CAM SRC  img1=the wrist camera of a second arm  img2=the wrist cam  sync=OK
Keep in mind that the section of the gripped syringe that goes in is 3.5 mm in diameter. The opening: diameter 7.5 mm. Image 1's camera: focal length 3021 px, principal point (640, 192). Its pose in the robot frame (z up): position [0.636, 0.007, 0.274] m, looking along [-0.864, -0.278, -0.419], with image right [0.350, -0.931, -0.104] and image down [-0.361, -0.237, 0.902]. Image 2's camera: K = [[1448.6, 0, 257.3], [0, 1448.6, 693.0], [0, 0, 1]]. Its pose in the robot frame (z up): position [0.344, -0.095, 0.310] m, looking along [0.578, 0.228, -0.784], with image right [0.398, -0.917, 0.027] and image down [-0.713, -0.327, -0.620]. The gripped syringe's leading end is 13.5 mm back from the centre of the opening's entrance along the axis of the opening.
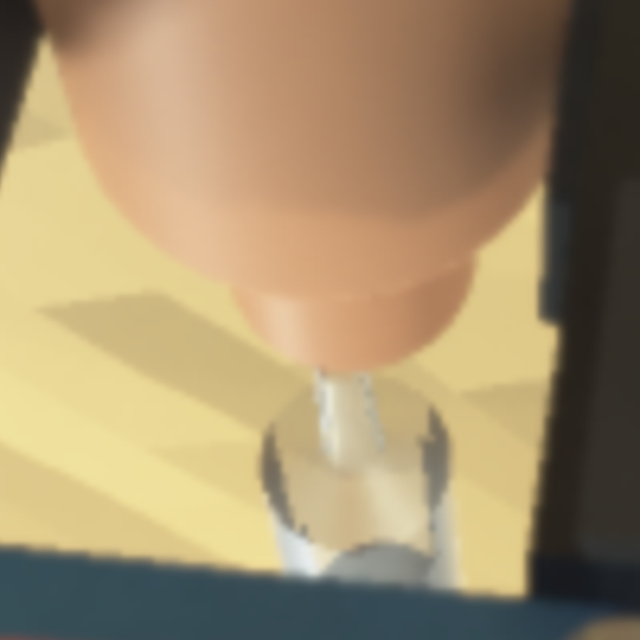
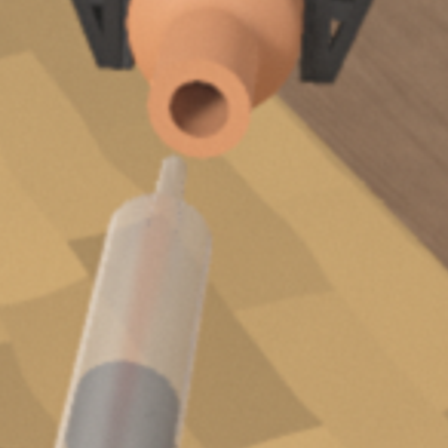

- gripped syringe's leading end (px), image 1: (338, 358)
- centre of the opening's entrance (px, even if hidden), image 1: (352, 257)
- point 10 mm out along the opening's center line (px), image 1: (362, 335)
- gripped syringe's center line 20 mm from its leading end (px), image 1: (360, 487)
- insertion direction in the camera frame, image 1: [0.03, -0.44, -0.90]
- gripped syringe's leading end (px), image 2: (174, 166)
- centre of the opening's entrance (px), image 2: (199, 109)
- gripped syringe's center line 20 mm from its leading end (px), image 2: (155, 264)
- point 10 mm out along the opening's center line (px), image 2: (191, 151)
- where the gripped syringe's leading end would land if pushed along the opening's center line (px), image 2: (186, 108)
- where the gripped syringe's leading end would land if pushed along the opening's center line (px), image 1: (322, 254)

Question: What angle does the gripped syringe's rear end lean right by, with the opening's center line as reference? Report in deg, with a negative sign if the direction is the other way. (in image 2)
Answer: 0

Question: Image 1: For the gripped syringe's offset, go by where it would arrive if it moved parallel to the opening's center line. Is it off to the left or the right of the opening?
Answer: left

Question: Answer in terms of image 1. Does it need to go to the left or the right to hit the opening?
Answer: right
